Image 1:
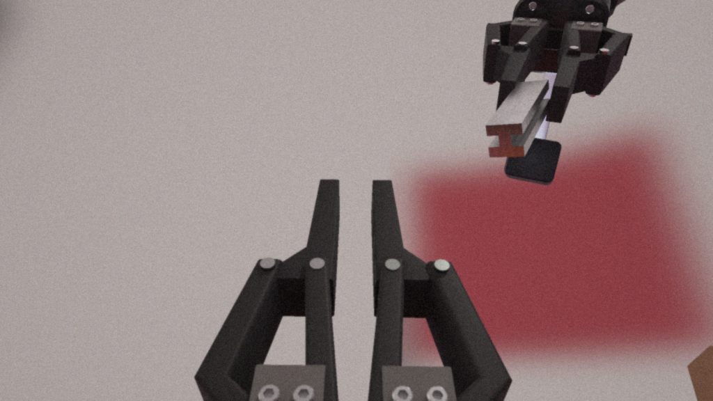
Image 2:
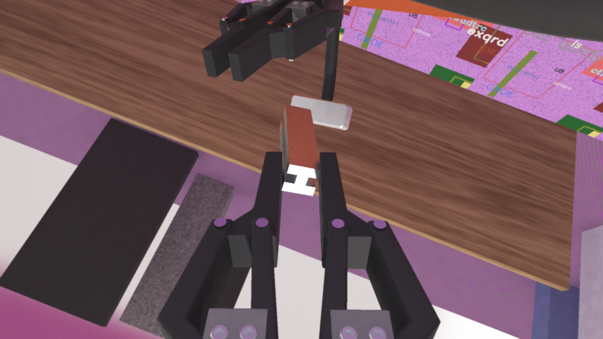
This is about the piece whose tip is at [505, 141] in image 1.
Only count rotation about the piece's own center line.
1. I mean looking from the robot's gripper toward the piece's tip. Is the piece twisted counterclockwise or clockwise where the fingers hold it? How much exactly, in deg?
15° clockwise

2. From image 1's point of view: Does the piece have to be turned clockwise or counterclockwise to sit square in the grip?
clockwise

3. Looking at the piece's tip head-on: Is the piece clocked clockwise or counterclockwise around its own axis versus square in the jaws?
counterclockwise

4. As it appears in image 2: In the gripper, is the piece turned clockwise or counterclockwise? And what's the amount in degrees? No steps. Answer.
15° clockwise
